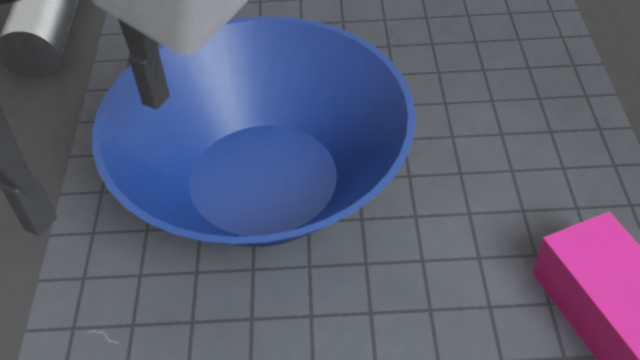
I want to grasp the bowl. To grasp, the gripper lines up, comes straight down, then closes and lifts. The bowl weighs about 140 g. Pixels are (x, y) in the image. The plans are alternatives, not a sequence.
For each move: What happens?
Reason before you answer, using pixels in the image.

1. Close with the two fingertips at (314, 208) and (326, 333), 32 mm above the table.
Way in: clear.
The fingers overlap it by 18 mm from their tips.
Width at the pads: 18 mm
Once gripped, the pads press on it about 25° from head-on.
Weight: about 140 g
Center of mass: (260, 154), 68 mm horizontally from the middle of where it's gripped
That's more twist than the pads can resist.
Answer: It swings in the fingers, since they grip too far from its center of mass.

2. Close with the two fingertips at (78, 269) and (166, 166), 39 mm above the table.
Way in: clear.
The fingers overlap it by 10 mm from their tips.
Width at the pads: 13 mm
Once gripped, the pads press on it about 30° from head-on.
Weight: about 140 g
Center of mass: (260, 154), 70 mm horizontally from the middle of where it's gripped
That's more twist than the pads can resist.
Answer: It swings in the fingers, since they grip too far from its center of mass.
